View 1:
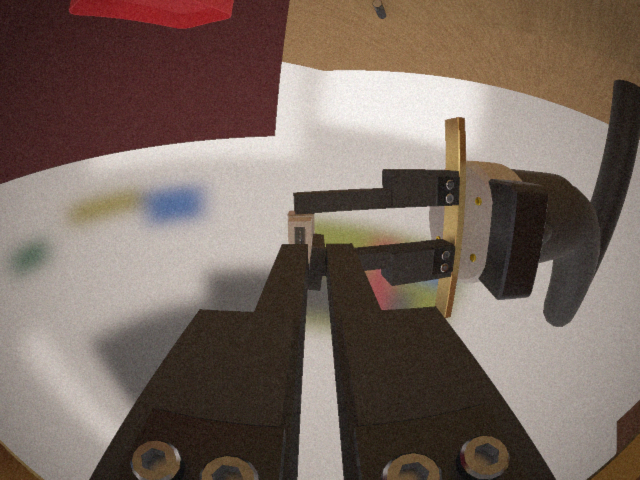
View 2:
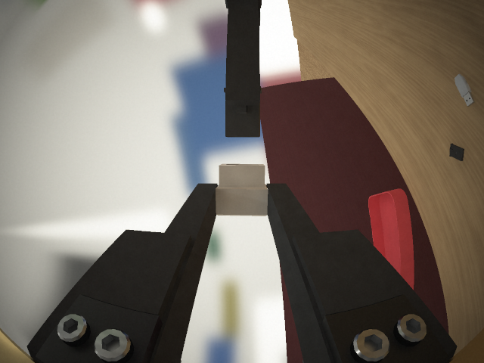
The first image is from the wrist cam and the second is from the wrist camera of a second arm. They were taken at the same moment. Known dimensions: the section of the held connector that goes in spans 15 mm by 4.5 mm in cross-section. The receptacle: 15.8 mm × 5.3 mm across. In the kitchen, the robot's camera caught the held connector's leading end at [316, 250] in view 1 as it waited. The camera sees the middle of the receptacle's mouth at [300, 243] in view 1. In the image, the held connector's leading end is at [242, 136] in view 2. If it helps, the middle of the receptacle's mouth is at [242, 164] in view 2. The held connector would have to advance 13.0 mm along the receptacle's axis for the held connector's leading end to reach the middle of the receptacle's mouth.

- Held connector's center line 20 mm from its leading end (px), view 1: [316, 267]
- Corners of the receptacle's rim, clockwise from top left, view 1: [294, 227], [305, 227], [305, 258], [295, 258]
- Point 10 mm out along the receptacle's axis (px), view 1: [298, 249]
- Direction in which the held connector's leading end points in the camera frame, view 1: [-0.01, -0.27, 0.96]
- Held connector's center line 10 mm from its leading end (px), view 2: [242, 114]
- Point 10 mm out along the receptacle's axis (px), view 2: [242, 144]
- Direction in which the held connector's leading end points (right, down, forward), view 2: [0.00, 0.99, 0.15]
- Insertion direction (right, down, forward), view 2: [0.00, 0.99, 0.15]
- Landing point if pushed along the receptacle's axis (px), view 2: [242, 165]
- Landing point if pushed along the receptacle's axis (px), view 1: [316, 241]
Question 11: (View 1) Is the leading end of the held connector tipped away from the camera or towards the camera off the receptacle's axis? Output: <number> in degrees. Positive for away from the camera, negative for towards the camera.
0.0
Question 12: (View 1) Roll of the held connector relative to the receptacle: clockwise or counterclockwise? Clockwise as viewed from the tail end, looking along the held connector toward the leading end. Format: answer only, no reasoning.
Clockwise
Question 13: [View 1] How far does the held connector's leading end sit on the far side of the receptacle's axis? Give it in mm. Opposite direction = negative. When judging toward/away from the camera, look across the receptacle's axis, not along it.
-1
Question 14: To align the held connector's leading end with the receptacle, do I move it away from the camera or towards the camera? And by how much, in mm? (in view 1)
Away, 1 mm
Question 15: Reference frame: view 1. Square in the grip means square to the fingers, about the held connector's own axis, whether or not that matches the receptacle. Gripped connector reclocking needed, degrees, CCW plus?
+8.2°
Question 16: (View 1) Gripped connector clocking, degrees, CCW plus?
-8.2°
